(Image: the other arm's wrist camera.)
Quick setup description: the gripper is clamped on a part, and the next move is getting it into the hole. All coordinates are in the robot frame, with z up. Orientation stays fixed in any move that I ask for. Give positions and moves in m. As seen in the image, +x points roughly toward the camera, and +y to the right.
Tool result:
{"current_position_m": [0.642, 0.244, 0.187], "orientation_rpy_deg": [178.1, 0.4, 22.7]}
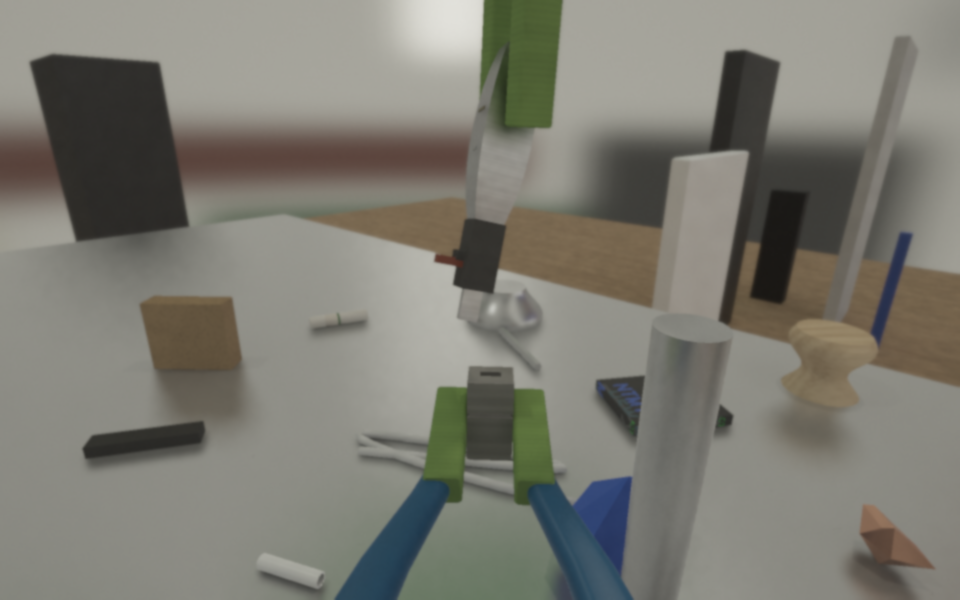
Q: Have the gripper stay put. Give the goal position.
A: [0.642, 0.244, 0.187]

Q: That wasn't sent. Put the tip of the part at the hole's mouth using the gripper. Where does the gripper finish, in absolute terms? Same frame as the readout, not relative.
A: [0.646, 0.251, 0.174]
